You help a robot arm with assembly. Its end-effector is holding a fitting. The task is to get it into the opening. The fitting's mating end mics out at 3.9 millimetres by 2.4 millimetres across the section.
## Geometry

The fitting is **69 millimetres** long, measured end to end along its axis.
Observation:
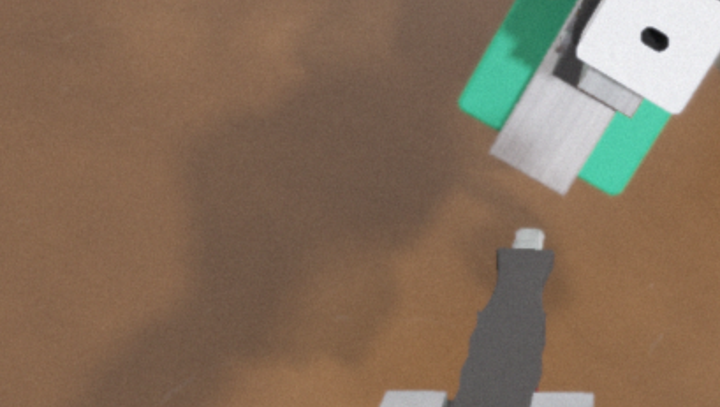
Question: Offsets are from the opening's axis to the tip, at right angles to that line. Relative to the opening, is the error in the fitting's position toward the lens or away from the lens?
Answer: Away from the lens
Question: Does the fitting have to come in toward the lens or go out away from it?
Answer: in
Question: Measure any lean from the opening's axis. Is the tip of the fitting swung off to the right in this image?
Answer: No.
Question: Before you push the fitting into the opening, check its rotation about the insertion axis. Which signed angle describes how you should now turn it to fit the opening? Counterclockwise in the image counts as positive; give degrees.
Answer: -29°
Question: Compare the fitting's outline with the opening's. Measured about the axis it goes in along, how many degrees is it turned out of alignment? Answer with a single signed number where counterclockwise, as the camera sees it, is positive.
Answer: +29 degrees
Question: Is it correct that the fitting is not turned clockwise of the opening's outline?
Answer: Yes
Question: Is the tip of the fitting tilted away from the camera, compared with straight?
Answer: Yes
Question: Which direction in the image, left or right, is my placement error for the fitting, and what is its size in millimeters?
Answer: Left, 12 mm
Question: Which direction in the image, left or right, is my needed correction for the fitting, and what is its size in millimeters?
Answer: Right, 12 mm
